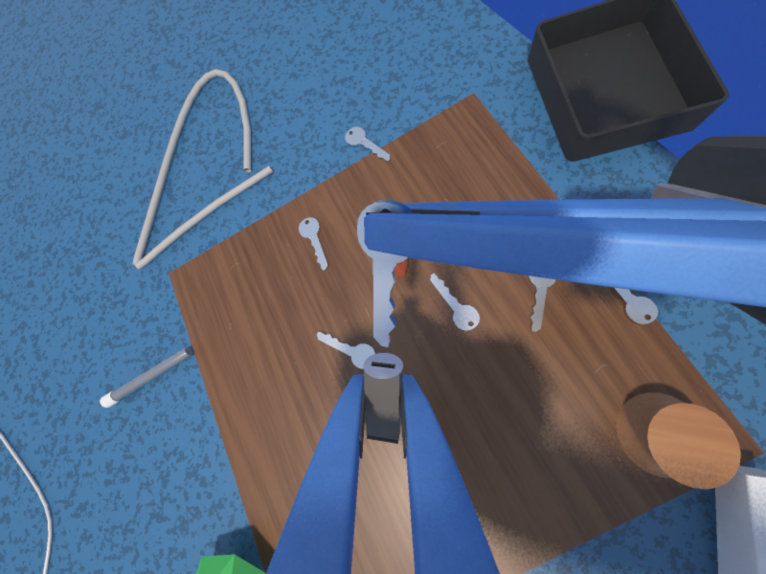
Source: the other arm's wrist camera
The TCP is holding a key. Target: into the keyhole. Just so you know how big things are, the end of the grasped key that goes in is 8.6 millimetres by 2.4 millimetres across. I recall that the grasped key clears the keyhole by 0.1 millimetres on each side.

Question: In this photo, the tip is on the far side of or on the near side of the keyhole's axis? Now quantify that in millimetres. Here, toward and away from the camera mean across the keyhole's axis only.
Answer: far side, 2 mm
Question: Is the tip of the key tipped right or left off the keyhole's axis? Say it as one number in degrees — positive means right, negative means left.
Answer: -1
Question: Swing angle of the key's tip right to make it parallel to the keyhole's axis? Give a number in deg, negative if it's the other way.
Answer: 1
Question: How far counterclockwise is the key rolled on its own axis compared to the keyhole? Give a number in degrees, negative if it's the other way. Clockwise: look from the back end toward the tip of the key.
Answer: -11
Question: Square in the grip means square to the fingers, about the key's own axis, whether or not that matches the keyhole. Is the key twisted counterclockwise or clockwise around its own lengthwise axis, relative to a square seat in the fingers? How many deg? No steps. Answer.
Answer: clockwise, 11°
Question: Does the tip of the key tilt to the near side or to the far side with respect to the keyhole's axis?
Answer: far side
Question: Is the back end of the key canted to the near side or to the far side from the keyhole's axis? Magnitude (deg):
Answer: near side, 3°
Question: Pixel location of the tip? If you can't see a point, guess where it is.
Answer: (385, 344)
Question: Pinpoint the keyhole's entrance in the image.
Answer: (383, 365)
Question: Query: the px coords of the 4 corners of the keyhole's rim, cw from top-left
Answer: (372, 361), (395, 364), (394, 368), (370, 366)
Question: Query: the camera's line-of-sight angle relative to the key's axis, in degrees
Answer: 51°
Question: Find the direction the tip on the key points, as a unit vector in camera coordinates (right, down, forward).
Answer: [-0.01, 0.88, 0.47]
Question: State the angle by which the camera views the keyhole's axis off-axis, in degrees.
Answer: 51°
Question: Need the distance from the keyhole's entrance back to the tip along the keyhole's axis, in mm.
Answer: 7 mm
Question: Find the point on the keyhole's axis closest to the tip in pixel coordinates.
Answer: (383, 348)
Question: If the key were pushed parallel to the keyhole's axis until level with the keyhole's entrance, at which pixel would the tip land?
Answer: (385, 361)
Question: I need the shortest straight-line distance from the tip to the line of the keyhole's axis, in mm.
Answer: 3 mm
